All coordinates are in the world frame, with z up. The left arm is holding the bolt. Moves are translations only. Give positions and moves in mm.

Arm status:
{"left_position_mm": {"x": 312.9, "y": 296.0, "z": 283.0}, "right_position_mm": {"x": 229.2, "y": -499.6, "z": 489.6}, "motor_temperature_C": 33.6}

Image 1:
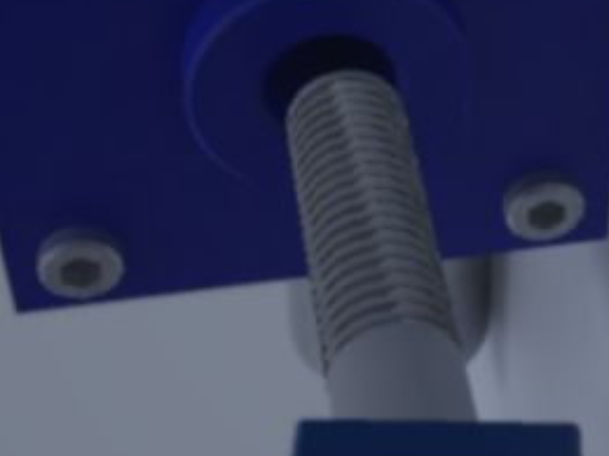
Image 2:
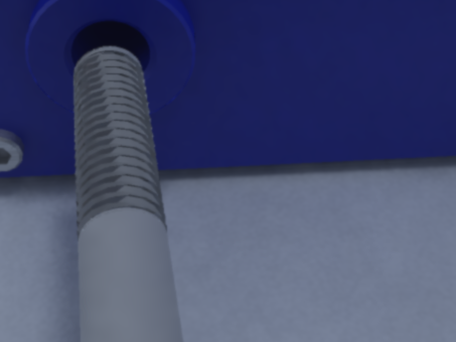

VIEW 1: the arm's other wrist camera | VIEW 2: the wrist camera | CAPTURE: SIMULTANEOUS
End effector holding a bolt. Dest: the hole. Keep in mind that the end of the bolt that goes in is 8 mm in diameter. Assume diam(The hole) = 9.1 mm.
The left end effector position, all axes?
{"x": 312.9, "y": 296.0, "z": 283.0}
